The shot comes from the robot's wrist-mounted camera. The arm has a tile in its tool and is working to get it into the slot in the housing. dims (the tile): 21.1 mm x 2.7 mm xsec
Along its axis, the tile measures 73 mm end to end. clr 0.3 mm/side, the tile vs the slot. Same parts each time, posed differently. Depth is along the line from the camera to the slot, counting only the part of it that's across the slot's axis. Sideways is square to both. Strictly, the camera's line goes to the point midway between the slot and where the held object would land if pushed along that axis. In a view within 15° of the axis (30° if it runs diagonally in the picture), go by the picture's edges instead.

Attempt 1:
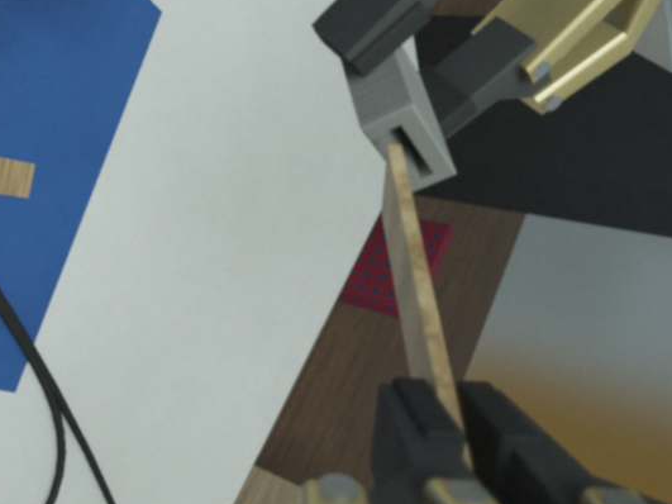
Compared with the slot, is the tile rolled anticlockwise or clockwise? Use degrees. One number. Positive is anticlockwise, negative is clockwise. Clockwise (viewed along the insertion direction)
-26.9

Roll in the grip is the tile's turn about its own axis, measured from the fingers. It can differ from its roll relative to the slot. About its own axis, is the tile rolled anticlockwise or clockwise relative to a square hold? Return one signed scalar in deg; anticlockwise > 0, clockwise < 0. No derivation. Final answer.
9.5
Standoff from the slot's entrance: 4.4 mm

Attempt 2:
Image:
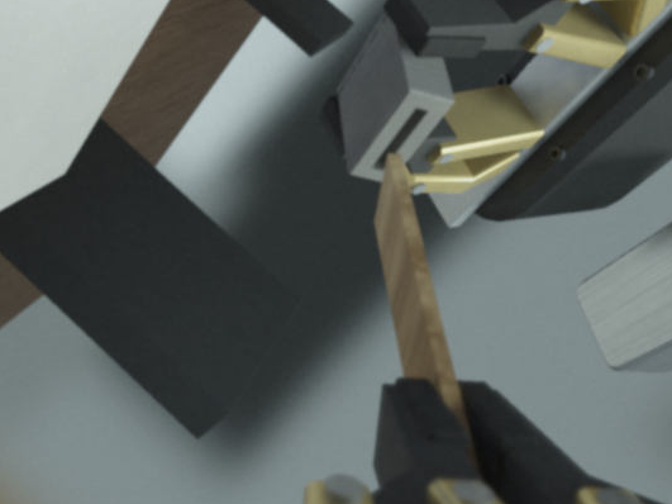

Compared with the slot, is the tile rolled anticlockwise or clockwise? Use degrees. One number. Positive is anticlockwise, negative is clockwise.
19.8

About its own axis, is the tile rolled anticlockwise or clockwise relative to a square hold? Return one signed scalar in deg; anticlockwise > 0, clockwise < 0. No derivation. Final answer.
4.6
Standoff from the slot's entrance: 16.4 mm

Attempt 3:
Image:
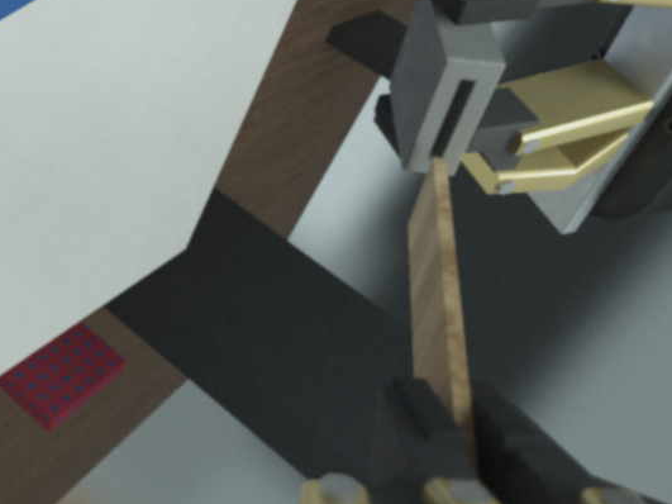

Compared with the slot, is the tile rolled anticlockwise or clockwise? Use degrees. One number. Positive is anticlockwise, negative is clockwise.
2.3

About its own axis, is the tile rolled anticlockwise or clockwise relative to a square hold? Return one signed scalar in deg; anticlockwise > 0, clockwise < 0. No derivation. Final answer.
0.0
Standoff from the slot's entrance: 4.1 mm

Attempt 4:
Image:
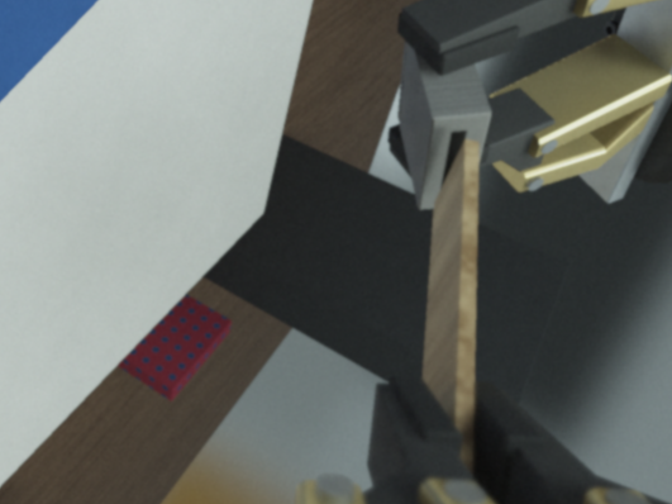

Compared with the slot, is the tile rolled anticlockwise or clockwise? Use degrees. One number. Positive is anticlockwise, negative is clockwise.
-10.3

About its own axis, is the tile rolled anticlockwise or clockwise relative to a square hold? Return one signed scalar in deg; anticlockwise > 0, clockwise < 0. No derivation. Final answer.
0.2
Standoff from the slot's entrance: 3.9 mm

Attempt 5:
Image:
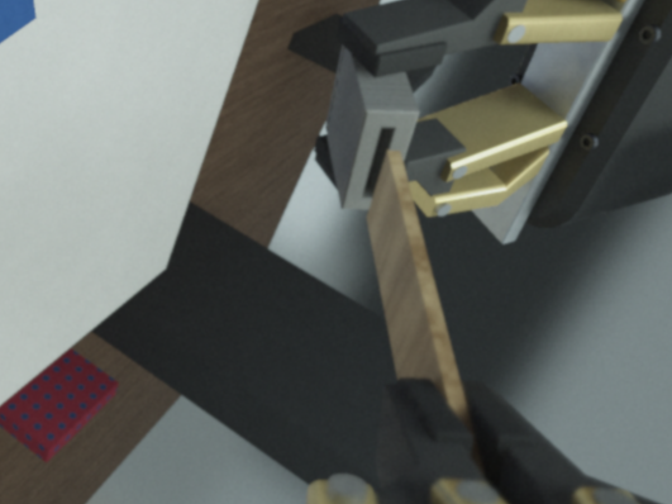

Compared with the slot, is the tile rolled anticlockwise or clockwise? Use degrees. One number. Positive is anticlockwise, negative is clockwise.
0.0

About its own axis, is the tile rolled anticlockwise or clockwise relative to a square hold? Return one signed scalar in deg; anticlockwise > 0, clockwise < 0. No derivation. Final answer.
0.0
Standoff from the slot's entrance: 6.9 mm

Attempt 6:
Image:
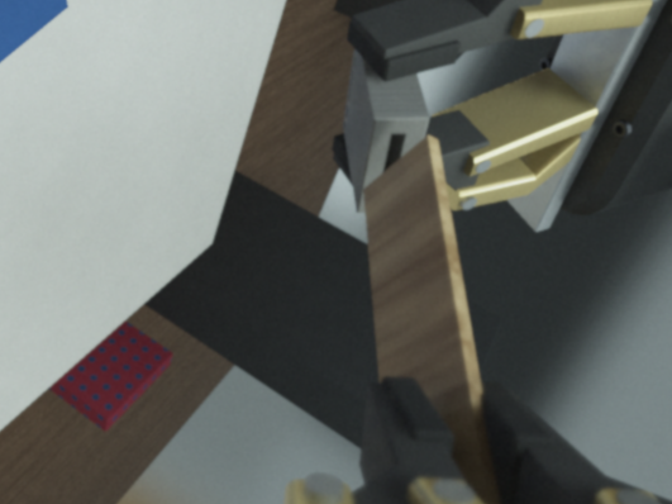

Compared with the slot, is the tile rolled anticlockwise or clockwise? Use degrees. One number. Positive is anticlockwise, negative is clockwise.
-29.8

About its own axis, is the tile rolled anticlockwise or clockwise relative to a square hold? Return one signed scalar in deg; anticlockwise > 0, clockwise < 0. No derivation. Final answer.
-25.3
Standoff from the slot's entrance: 5.3 mm
